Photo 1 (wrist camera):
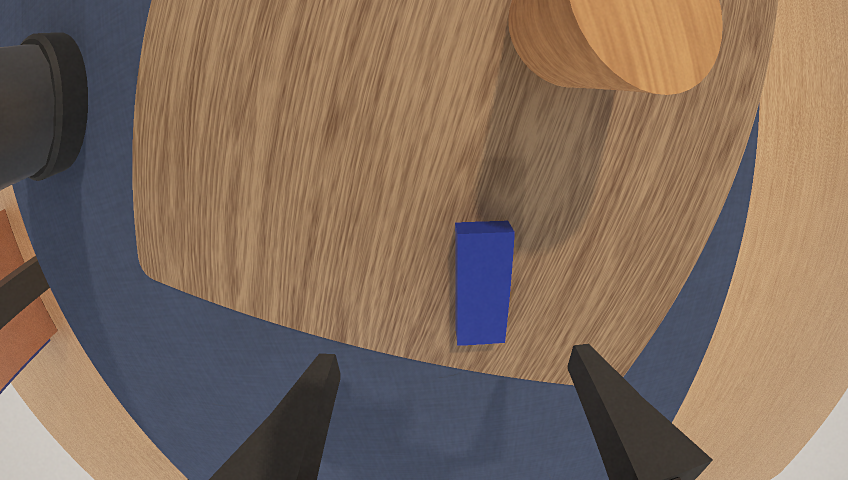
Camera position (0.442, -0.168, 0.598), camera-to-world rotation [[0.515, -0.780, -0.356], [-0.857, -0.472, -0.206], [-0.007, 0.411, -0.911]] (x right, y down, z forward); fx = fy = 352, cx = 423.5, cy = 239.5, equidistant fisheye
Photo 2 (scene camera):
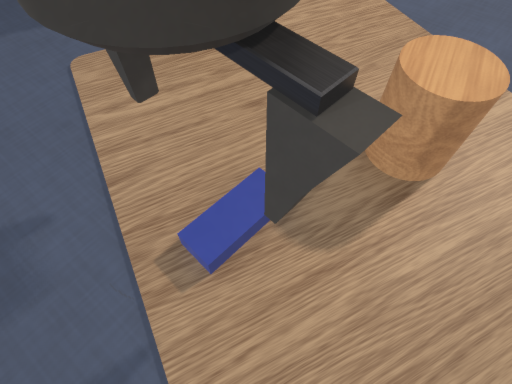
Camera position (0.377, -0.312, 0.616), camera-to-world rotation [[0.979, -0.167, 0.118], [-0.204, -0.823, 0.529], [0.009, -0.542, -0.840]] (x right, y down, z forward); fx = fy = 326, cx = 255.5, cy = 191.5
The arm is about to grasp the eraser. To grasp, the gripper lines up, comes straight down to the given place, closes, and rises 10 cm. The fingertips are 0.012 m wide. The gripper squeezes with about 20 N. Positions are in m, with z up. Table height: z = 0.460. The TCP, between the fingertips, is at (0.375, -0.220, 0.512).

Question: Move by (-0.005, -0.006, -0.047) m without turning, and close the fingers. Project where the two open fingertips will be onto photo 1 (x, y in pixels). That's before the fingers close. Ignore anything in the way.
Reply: (367, 304) and (540, 299)

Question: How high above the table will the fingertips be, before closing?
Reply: 0.005 m

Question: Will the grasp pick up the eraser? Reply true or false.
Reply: true

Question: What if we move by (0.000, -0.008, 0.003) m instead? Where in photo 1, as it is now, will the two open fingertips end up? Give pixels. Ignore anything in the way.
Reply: (356, 379) and (586, 367)

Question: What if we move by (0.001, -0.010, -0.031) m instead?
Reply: (375, 321) and (563, 314)

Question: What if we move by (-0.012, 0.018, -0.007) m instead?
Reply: (287, 349) and (507, 348)

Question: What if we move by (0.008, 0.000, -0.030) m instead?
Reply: (361, 300) and (559, 293)
